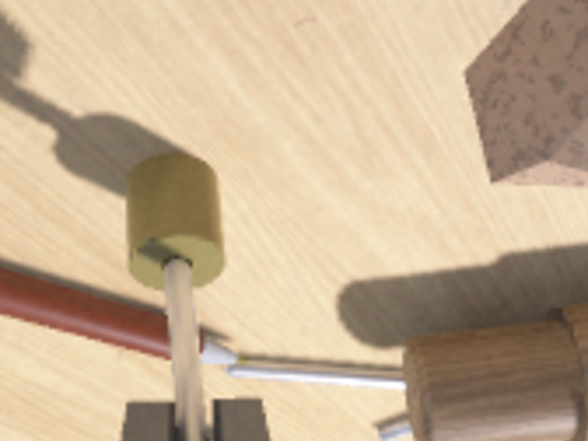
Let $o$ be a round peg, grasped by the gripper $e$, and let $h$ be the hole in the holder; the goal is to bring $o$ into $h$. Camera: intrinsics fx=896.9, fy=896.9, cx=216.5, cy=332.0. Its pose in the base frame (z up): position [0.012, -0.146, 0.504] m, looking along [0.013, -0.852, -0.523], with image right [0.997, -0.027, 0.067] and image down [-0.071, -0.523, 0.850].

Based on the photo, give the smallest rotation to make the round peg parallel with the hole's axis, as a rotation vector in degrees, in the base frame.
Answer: [0, -2, 0]
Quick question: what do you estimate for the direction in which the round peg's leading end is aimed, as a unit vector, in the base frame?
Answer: [-0.03, 0.00, -1.00]
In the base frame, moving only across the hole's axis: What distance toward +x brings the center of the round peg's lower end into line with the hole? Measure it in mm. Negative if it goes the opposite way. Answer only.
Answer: -0.1
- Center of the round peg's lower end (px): (176, 261)
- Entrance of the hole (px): (176, 266)
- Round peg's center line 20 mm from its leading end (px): (185, 356)
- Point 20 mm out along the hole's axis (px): (181, 360)
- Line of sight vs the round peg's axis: 54°
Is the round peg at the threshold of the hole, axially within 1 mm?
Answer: Yes
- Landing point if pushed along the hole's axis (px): (176, 261)
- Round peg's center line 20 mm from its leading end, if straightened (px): (181, 356)
